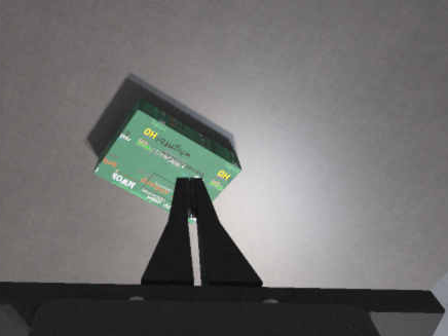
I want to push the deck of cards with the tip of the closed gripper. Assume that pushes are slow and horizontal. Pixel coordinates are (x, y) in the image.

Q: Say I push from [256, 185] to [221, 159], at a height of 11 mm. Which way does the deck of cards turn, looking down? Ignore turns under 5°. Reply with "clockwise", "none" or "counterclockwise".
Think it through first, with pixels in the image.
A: In the image, it goes mostly left.
The center of mass is at [167, 164].
The push's line passes above the center of mass.
Pushing left, above the center of mass, turns it counterclockwise.
Answer: counterclockwise
